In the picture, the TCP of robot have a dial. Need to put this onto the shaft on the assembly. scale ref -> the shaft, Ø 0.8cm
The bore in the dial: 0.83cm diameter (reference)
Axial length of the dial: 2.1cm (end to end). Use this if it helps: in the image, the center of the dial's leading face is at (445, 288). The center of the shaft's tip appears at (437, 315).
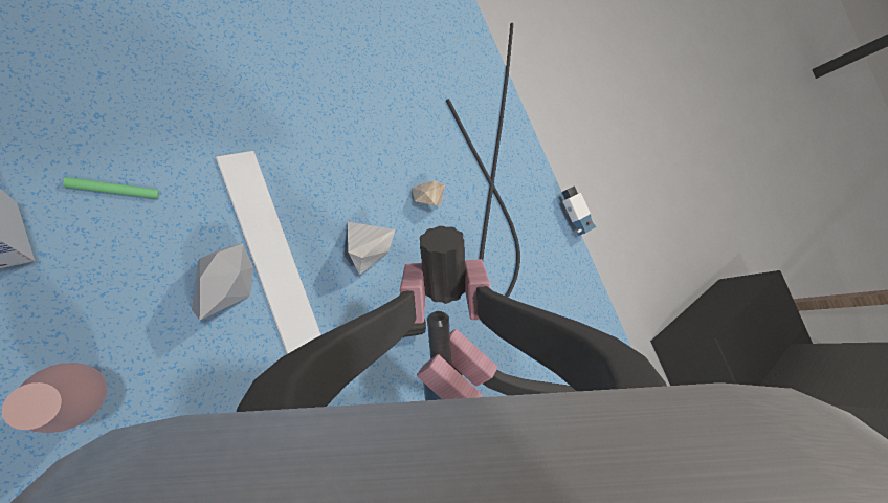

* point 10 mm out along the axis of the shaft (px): (436, 294)
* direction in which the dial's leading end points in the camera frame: [0.05, 0.78, 0.62]
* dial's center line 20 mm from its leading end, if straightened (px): (442, 239)
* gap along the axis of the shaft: 12.2 mm
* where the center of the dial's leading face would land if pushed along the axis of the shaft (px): (446, 315)
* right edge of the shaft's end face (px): (445, 315)
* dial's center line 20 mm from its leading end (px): (441, 241)
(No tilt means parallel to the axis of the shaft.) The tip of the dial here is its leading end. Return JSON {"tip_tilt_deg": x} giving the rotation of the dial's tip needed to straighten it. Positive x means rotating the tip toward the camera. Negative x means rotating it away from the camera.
{"tip_tilt_deg": 3}
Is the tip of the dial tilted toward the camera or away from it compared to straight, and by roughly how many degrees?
Away from the camera, 3°
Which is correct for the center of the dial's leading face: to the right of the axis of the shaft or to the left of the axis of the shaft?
right
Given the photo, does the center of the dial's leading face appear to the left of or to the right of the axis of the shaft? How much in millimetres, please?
right, 3.2 mm
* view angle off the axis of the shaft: 46°
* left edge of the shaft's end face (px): (430, 316)
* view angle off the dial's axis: 47°
